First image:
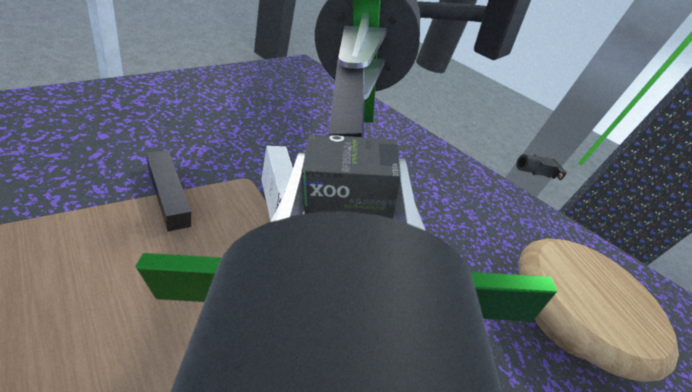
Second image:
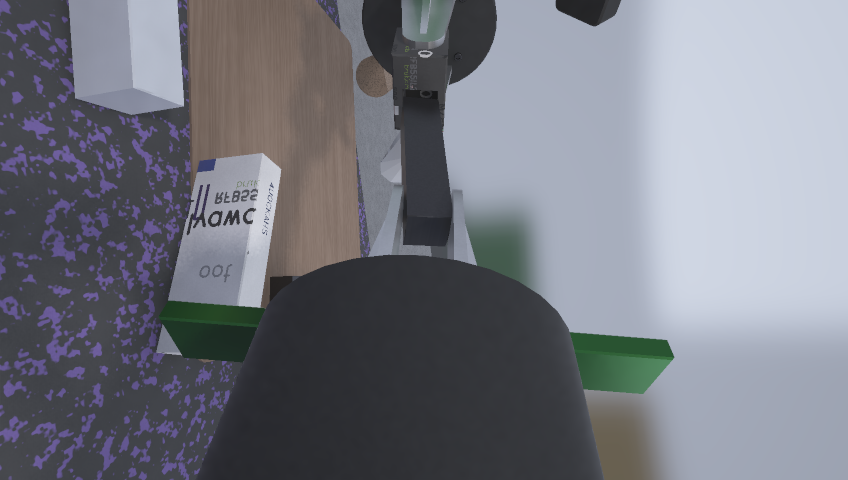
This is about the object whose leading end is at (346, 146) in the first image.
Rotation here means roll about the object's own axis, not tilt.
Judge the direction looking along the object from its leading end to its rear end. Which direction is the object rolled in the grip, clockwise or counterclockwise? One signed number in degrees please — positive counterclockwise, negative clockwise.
4.3
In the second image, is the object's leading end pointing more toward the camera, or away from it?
Away
